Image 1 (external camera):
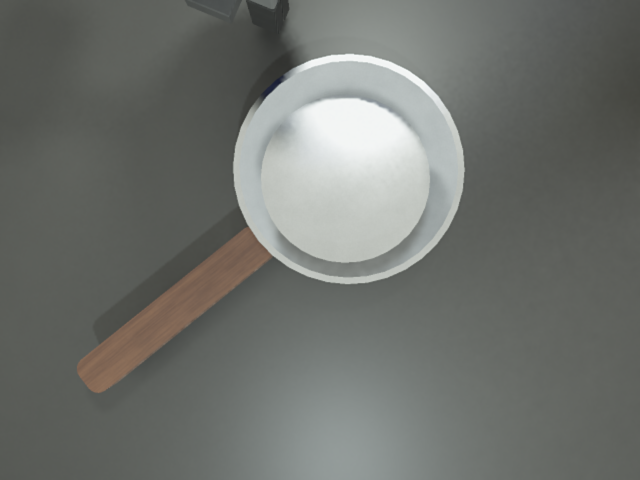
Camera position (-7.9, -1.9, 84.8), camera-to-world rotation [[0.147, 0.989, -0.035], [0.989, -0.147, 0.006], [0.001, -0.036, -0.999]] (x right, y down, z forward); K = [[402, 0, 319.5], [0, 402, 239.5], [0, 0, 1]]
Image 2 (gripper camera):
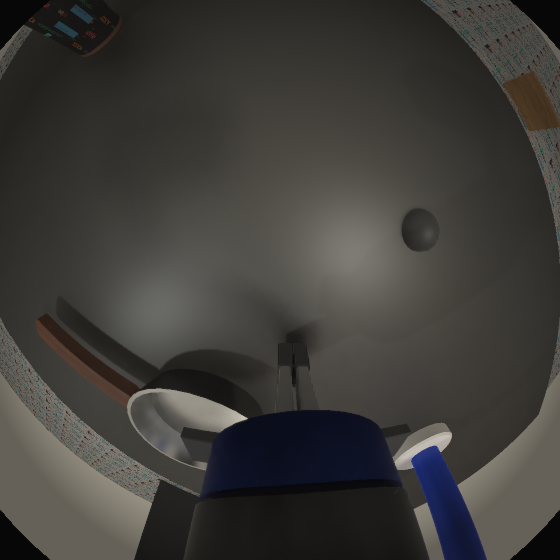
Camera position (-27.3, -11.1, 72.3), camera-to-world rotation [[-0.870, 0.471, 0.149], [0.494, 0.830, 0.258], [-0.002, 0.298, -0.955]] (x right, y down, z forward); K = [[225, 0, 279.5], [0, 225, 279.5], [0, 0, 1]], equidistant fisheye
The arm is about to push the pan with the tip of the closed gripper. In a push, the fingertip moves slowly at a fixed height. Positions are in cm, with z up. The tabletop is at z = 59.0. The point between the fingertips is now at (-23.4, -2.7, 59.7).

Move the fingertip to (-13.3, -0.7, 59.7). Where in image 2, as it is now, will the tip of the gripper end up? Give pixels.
(200, 409)

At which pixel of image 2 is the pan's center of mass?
(189, 417)

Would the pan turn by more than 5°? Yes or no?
No

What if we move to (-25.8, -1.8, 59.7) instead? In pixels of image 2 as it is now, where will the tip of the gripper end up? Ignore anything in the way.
(329, 347)

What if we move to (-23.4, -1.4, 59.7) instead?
(300, 367)

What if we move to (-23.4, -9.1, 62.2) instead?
(231, 290)
